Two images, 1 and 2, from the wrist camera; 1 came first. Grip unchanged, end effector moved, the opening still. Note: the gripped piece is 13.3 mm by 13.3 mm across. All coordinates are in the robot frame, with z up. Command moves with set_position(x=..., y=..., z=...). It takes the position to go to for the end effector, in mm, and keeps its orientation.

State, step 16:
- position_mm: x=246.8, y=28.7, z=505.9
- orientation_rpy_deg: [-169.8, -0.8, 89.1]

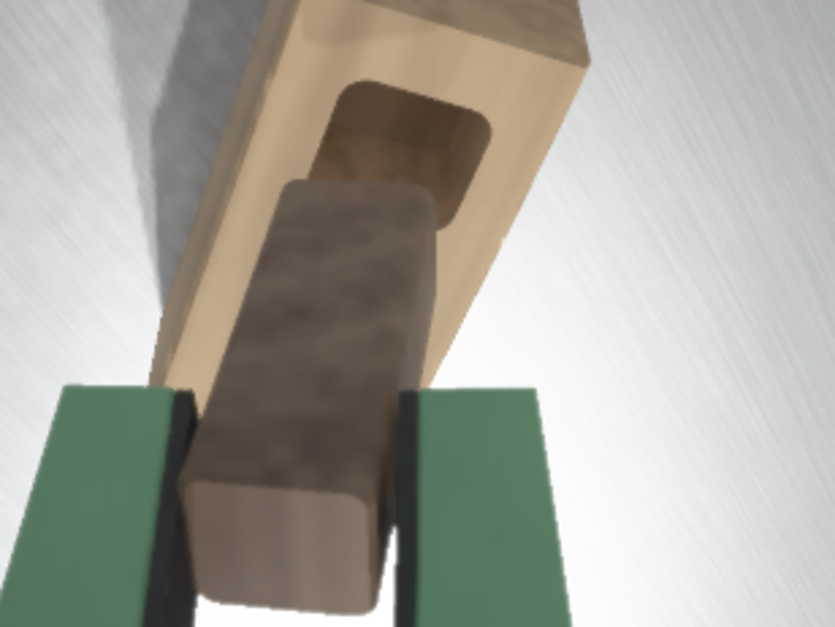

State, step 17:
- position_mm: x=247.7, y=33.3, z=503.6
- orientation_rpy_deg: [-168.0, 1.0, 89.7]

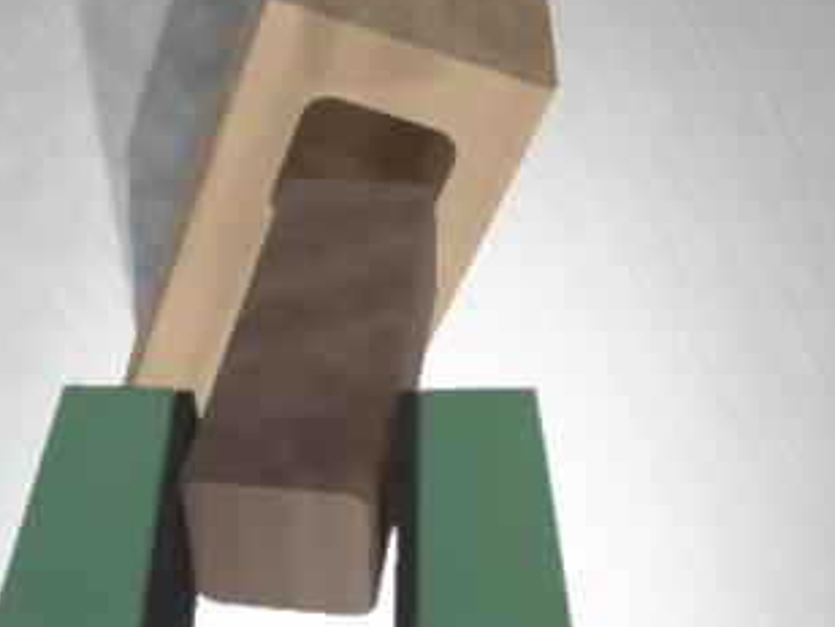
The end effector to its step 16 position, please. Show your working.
Now at x=247.7, y=33.3, z=503.6
Move by x=-0.9, y=-4.6, z=2.3
x: 247.7 - 0.9 = 246.8
y: 33.3 - 4.6 = 28.7
z: 503.6 + 2.3 = 505.9
So: set_position(x=246.8, y=28.7, z=505.9)
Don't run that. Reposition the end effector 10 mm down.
set_position(x=247.7, y=33.3, z=493.6)
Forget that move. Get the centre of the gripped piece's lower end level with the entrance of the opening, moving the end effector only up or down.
set_position(x=247.7, y=33.3, z=491.2)
